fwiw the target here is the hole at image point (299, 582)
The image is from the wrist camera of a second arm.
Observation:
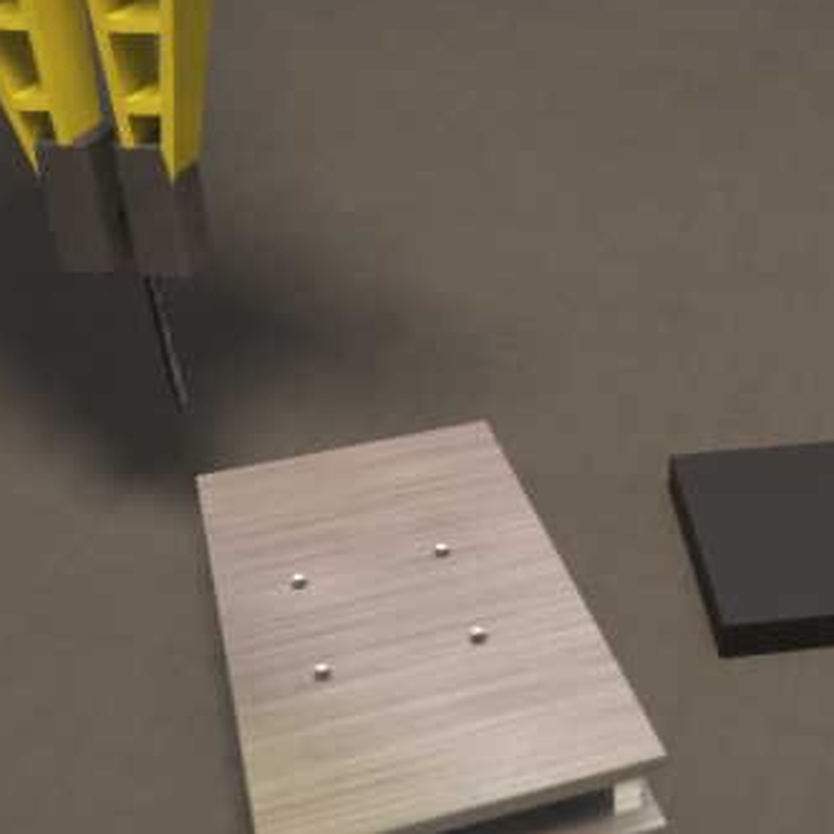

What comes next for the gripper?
Tilt the grasped pin's tail end 2 deg right, pivoting on its leading end. Shift the grasped pin 10.9 mm right and 29.1 mm closer to the camera. Then push it straight in.

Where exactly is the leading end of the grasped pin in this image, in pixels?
(184, 413)

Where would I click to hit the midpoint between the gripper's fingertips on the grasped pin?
(138, 265)

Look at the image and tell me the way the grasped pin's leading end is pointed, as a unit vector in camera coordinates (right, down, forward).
[0.08, 0.88, 0.46]

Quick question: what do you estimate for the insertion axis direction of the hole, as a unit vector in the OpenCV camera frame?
[0.03, 0.88, 0.47]

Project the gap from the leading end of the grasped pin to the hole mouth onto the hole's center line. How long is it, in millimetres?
11.9 mm

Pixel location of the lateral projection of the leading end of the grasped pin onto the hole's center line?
(287, 506)

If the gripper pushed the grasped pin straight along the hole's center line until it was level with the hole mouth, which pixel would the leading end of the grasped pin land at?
(198, 484)

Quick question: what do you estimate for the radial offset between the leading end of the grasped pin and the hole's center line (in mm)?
31.1 mm
